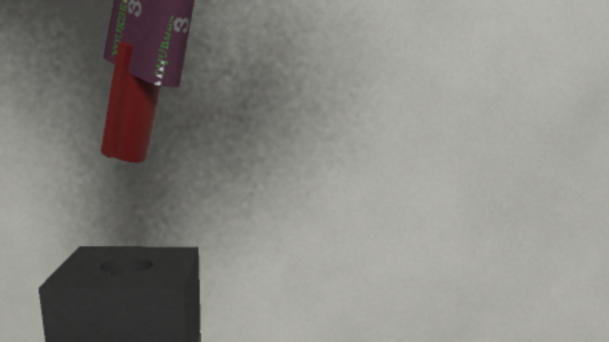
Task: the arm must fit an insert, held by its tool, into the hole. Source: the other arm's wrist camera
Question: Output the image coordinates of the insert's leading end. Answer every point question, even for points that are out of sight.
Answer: x=125, y=154
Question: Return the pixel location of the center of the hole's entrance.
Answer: x=126, y=265
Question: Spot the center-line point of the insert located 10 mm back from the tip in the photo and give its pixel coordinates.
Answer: x=139, y=78
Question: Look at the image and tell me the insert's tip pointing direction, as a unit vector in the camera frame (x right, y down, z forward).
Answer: [-0.28, 0.81, 0.51]
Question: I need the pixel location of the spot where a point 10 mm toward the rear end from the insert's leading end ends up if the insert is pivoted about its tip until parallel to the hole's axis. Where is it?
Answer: x=120, y=73
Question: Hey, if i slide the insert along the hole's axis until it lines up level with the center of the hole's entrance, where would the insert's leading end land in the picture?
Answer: x=131, y=241
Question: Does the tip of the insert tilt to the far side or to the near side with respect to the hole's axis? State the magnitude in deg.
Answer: 12.5° to the far side
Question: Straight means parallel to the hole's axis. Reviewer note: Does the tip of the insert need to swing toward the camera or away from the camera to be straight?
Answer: The tip needs to swing 12.5° toward the camera.
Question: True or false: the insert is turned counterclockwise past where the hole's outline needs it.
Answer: False
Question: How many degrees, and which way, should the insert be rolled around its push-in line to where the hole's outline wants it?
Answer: 38.0° counterclockwise.
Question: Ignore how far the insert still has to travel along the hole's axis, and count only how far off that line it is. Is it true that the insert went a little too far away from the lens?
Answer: Yes
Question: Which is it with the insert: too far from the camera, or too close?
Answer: Too far from the camera, 11.7 mm.
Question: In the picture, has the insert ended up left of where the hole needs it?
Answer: No
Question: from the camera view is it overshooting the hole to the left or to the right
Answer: to the right
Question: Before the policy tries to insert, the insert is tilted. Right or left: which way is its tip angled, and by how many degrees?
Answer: Left, 13.5 degrees
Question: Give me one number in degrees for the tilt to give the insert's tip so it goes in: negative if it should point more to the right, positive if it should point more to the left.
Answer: -13.5°
